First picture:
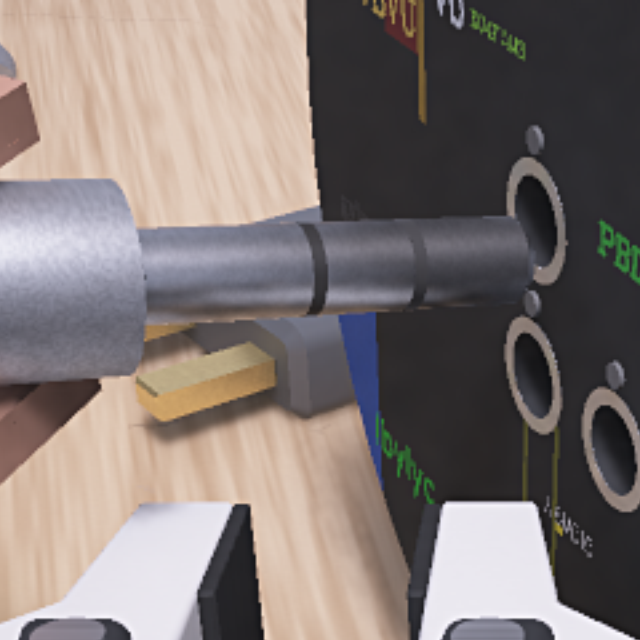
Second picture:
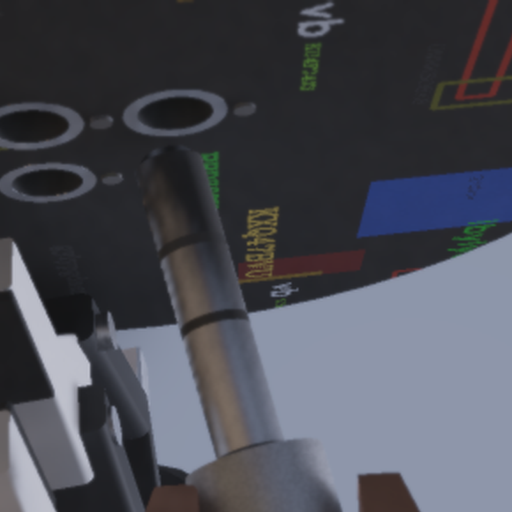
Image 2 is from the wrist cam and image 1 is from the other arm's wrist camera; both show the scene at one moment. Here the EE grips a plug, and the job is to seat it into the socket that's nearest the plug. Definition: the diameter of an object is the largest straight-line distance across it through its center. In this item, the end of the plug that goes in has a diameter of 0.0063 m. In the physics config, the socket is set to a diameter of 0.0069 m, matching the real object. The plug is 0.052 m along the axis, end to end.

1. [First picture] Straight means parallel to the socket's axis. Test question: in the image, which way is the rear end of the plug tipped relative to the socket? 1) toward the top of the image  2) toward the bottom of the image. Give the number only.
1
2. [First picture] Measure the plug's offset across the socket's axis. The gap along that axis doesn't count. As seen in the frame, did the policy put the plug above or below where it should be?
Below
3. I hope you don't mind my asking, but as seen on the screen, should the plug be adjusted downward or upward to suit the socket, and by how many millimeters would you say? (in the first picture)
Upward, 2.5 mm
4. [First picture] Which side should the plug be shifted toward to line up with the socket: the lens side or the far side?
the far side
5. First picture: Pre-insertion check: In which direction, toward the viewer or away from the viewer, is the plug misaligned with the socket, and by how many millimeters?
Toward the viewer, 2.1 mm
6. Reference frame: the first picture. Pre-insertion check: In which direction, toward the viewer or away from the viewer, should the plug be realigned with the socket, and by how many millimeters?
Away from the viewer, 2.1 mm
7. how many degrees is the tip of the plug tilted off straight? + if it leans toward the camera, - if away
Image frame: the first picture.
-2.9°
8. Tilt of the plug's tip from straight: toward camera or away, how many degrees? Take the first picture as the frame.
Away, 2.9°
